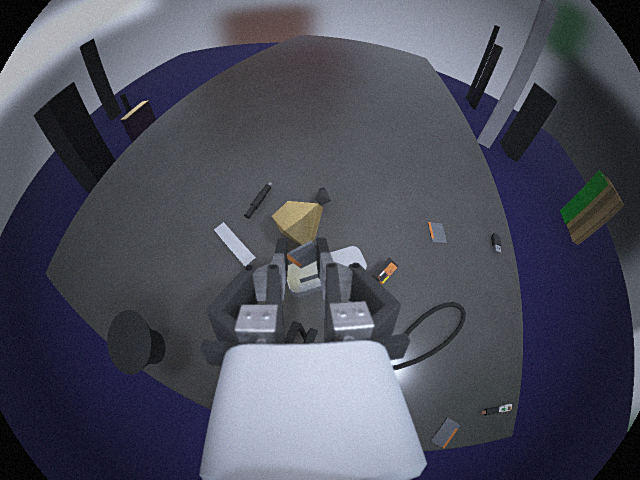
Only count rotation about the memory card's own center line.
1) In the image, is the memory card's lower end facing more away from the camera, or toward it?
away
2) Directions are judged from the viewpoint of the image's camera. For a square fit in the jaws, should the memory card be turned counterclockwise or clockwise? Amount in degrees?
clockwise, 19 degrees
